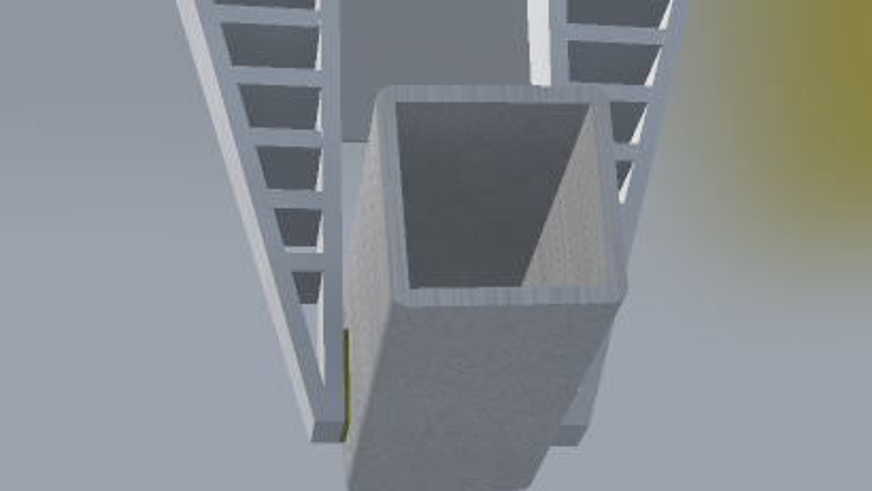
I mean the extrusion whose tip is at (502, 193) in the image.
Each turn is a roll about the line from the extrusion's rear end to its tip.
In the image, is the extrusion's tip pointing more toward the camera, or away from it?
toward
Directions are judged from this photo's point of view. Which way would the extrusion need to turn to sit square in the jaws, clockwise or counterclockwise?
clockwise
